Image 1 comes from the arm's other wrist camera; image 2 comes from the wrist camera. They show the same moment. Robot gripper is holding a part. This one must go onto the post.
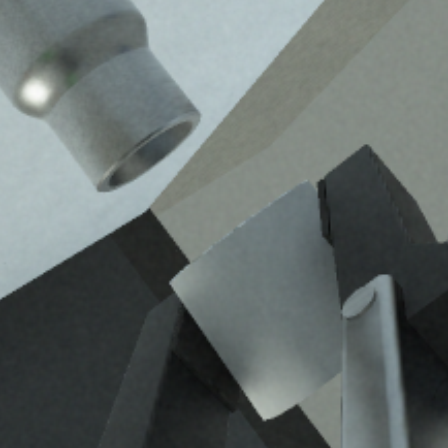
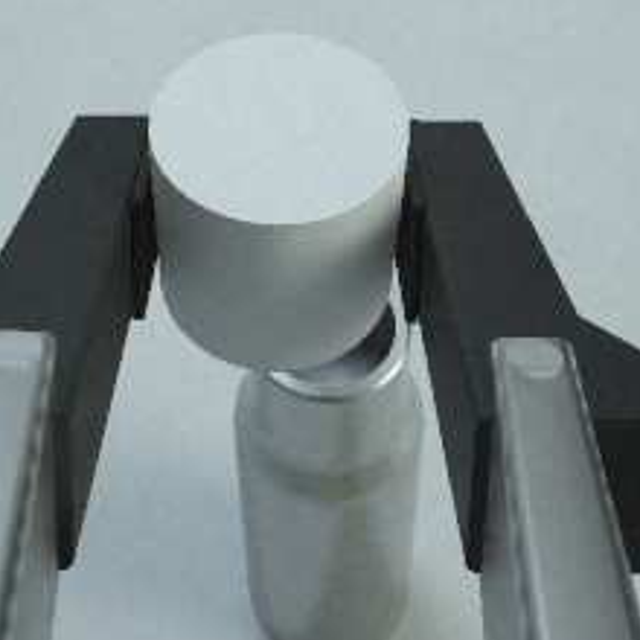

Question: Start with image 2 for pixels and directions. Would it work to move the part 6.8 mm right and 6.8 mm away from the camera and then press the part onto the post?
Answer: Not yet. Tilt the part's tail end 2.3° left, pivoting on its leading end. Then make that move, and push it straight on.
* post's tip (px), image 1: (151, 153)
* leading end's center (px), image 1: (240, 230)
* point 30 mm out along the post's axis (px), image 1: (251, 283)
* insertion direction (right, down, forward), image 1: [-0.63, -0.76, 0.17]
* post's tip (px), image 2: (328, 323)
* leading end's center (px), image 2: (276, 267)
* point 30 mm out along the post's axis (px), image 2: (328, 181)
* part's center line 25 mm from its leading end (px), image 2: (279, 127)
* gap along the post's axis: 22.0 mm
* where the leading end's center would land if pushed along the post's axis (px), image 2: (280, 368)
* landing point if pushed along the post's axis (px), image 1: (163, 131)
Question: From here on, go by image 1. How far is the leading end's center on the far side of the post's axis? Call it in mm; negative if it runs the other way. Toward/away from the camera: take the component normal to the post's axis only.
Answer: -8.7
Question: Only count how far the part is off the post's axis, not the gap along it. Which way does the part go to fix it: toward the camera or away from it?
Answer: Away from the camera, 8.7 mm.
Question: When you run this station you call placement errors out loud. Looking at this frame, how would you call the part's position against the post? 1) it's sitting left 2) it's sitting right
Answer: 2
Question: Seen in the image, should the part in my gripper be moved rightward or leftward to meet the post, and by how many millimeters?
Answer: Leftward, 4.0 mm
